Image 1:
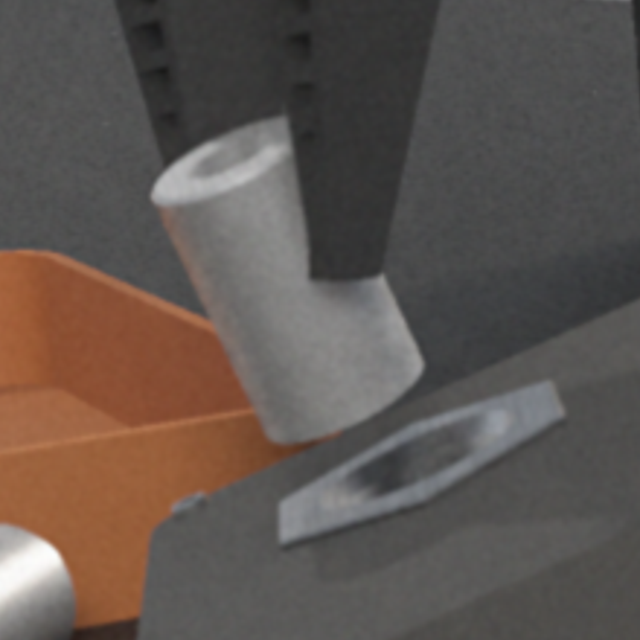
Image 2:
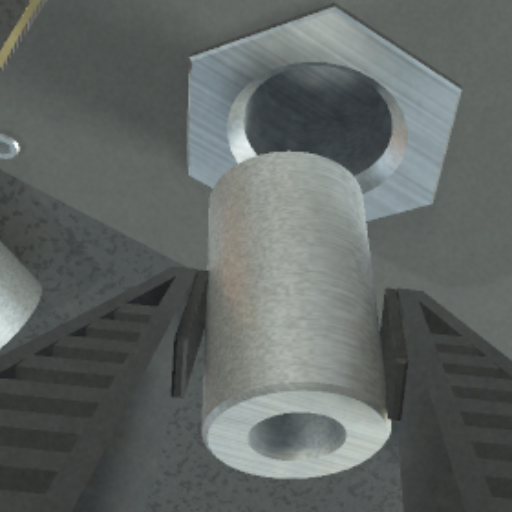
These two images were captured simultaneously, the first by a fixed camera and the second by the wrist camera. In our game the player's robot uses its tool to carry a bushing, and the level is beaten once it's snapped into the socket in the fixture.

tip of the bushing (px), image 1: [344, 397]
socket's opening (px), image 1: [417, 458]
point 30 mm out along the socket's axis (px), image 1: [309, 222]
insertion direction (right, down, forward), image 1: [0.40, 0.91, 0.12]
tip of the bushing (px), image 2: [286, 204]
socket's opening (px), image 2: [316, 136]
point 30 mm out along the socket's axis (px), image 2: [300, 312]
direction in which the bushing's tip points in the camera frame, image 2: [-0.03, -0.68, 0.73]
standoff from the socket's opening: 9.9 mm
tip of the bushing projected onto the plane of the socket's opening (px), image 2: [292, 154]
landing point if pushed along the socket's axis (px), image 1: [379, 474]
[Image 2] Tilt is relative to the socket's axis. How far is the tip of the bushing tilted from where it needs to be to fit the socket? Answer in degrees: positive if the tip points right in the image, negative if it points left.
-7.1°
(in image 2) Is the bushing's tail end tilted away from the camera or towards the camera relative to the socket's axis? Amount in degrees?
4.7° away
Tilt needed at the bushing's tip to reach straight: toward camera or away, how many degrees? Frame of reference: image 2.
Away, 4.7°
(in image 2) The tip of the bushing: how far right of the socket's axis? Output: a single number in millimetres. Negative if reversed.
-3.0
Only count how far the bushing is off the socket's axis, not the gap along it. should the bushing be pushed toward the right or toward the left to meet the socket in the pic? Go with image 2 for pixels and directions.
toward the right
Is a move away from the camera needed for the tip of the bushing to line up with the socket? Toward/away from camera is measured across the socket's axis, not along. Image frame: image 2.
no
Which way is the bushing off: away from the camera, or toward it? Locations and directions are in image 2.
away
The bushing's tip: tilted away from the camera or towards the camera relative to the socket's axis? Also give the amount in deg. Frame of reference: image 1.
8.5° away
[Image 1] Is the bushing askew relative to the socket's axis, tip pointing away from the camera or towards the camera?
away
